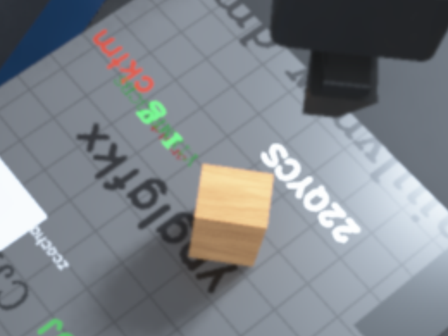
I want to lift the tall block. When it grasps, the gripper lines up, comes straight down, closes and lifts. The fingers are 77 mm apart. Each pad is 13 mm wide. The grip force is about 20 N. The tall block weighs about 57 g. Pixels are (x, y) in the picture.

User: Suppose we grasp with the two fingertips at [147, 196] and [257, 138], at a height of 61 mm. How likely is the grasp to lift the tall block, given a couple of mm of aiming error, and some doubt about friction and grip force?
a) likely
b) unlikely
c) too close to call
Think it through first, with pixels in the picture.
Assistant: Way in: clear.
The fingers overlap it by 4 mm from their tips.
They meet a corner or a slope.
That's too steep for friction to hold.
Answer: b
